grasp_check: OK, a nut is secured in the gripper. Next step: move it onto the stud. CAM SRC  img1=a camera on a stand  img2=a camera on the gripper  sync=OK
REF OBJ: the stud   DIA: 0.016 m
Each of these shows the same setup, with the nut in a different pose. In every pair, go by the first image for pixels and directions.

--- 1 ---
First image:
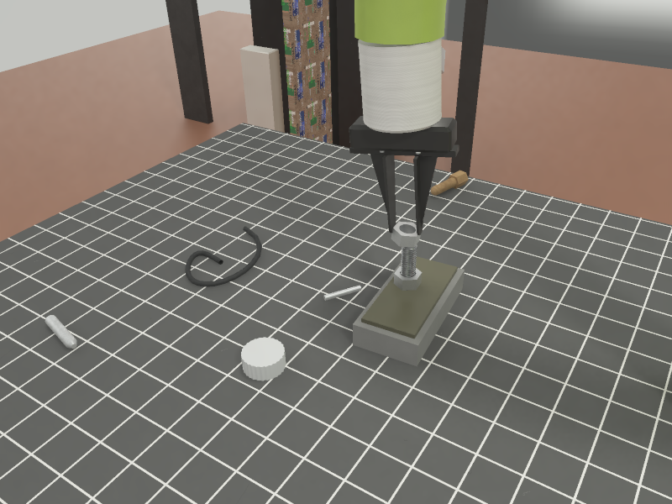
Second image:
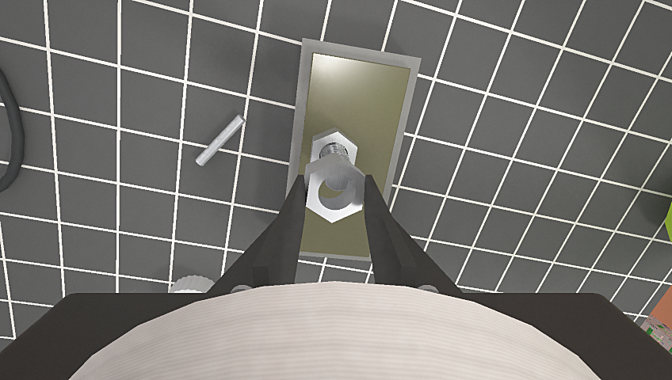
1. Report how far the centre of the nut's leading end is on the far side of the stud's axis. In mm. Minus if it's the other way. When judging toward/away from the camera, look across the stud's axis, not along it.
+0.6

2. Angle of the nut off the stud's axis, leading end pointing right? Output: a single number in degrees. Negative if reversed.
-7

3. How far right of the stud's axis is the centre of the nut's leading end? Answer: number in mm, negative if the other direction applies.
-4.6
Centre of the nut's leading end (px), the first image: (405, 239)
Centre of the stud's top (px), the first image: (409, 245)
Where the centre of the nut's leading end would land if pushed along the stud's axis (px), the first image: (404, 244)
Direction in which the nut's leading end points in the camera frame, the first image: [-0.10, 0.80, 0.59]

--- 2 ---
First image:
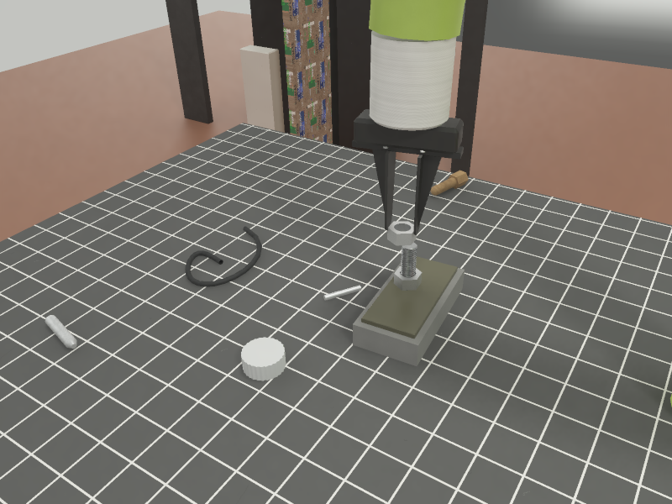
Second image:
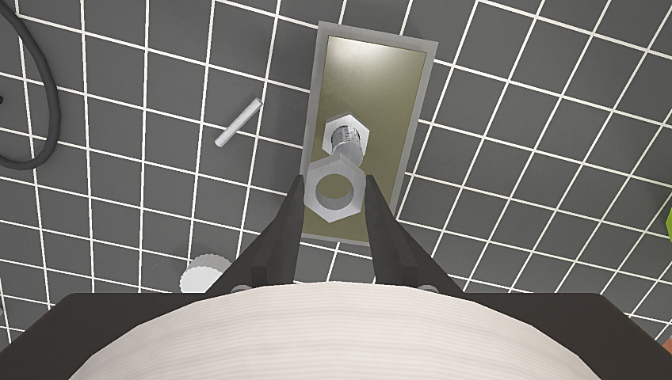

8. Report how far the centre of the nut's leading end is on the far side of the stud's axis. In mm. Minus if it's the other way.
-7.6

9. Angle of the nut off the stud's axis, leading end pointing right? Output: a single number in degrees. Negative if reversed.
-1

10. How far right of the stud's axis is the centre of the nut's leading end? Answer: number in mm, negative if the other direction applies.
-8.0
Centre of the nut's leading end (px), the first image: (401, 239)
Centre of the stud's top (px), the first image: (409, 245)
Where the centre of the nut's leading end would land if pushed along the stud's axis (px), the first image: (401, 248)
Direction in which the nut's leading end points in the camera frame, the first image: [0.00, 0.86, 0.51]

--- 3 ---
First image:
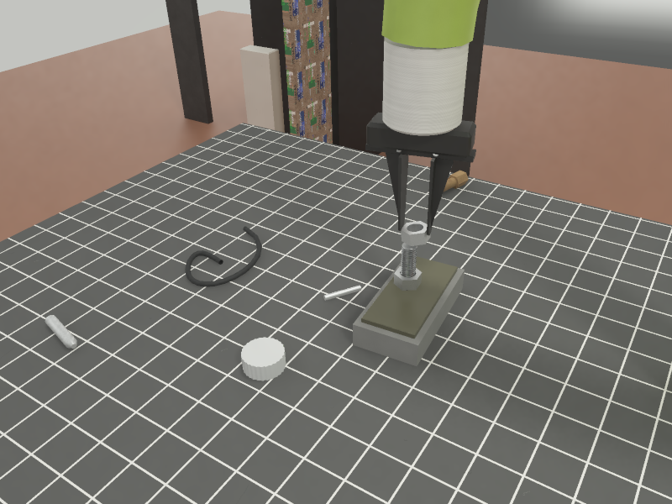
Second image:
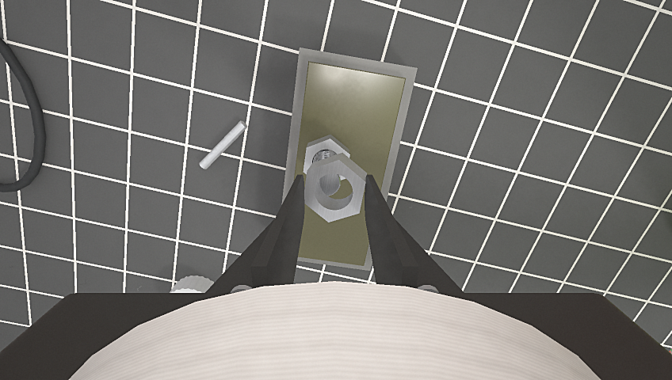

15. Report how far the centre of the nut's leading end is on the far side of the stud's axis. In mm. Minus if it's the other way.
+0.9

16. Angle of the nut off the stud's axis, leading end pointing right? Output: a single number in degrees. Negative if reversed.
+7

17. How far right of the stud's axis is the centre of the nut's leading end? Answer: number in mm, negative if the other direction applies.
+6.4
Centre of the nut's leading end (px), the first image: (416, 239)
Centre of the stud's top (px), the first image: (409, 245)
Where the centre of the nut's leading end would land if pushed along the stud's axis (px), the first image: (415, 245)
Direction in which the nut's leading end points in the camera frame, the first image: [0.14, 0.85, 0.50]

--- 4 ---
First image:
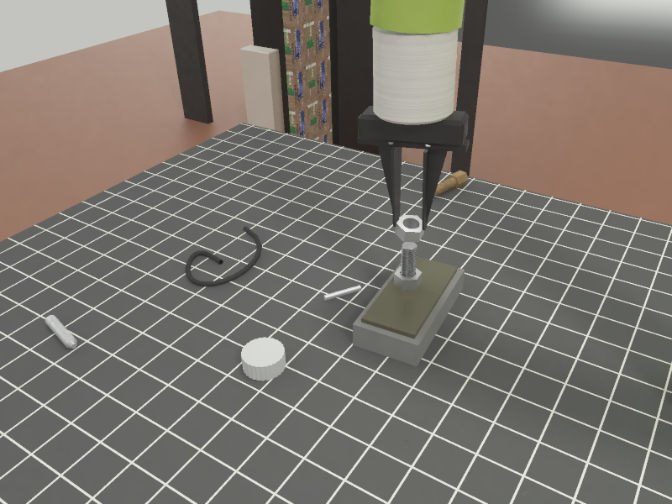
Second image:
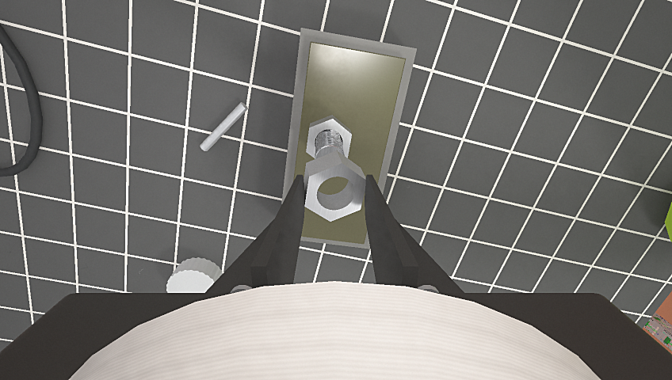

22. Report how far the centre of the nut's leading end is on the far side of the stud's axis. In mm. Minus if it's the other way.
-4.3

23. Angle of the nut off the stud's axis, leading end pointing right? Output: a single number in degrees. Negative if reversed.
-6

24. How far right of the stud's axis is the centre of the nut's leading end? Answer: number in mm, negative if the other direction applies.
-0.8
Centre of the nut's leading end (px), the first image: (409, 233)
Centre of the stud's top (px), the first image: (409, 245)
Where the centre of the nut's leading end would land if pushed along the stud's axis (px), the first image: (408, 247)
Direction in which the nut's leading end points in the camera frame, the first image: [-0.06, 0.73, 0.68]

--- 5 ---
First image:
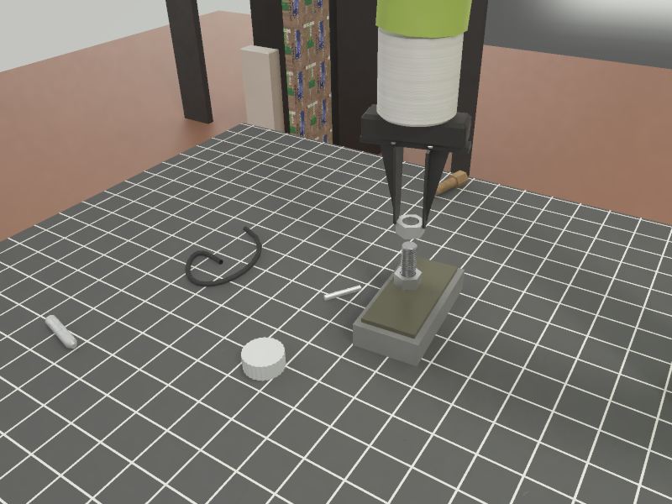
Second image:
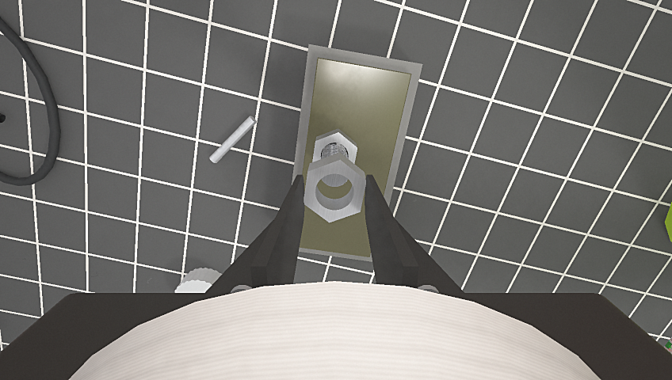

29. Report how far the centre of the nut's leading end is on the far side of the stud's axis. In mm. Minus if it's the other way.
0.0

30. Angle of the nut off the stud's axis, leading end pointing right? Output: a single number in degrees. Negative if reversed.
0

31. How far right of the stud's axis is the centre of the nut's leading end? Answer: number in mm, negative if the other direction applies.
0.0
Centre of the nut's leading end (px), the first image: (410, 232)
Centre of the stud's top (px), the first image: (409, 245)
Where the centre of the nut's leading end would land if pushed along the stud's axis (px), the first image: (409, 245)
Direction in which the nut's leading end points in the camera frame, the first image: [0.02, 0.84, 0.55]
